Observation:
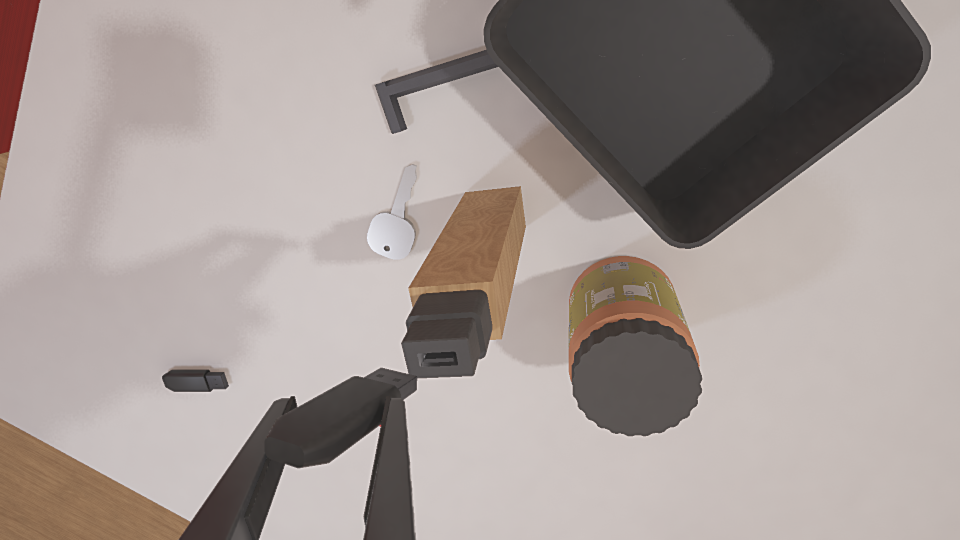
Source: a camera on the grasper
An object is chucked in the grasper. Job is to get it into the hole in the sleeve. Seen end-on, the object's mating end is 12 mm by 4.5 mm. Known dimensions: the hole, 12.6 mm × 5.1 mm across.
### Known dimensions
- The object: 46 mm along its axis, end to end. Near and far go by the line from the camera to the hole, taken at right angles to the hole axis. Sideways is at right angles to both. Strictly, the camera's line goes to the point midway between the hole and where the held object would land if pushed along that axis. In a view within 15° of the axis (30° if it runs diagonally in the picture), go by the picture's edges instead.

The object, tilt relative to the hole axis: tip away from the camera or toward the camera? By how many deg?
away, 8 degrees

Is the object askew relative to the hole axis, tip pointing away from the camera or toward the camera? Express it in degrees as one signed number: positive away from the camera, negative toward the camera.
8

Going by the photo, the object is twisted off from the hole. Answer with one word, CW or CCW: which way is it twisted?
CW

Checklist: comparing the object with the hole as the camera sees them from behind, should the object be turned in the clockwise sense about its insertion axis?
No

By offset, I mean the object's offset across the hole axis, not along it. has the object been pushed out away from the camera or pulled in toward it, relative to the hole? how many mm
pulled in toward the camera, 2.8 mm

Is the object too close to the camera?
Yes.

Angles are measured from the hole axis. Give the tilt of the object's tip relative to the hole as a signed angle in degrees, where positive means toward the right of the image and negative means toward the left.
+18°

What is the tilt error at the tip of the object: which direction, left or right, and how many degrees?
Right, 18°

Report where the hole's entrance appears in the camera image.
(437, 359)

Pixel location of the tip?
(398, 378)

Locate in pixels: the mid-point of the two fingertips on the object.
(343, 407)

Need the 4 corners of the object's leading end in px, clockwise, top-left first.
(380, 366), (417, 375), (417, 390), (380, 381)

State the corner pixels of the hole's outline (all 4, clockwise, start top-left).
(416, 353), (455, 351), (458, 365), (420, 367)

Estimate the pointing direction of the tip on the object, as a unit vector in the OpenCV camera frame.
[0.38, -0.15, 0.91]

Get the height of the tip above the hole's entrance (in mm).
19.5 mm

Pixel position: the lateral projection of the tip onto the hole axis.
(422, 397)

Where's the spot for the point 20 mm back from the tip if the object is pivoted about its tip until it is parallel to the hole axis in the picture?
(376, 425)

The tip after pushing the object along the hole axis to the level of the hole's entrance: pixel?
(416, 342)
